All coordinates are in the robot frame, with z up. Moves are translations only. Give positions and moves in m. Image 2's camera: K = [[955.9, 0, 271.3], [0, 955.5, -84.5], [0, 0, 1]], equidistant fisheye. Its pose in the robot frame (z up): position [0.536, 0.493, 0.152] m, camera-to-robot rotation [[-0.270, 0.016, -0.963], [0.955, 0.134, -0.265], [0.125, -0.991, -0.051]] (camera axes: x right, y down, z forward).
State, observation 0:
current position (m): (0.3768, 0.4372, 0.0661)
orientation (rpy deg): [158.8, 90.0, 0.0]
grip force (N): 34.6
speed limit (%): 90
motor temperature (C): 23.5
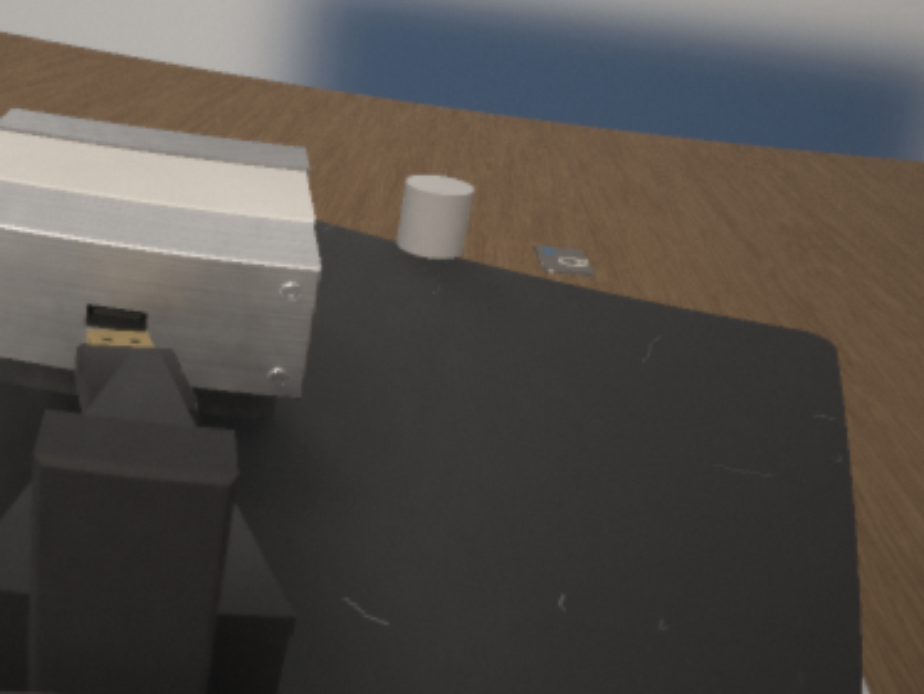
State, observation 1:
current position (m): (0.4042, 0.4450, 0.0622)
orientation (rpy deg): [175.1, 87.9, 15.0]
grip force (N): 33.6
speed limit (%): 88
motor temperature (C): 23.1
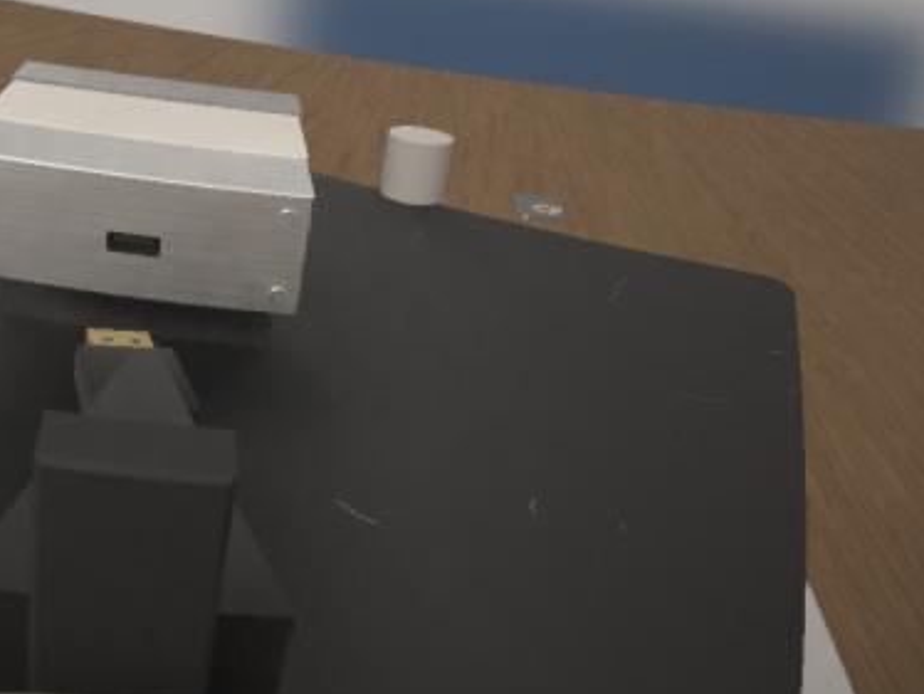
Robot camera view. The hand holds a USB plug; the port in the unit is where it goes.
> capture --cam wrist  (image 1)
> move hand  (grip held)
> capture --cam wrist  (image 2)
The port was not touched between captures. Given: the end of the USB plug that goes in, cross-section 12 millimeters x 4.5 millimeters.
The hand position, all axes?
(0.4042, 0.4450, 0.0622)
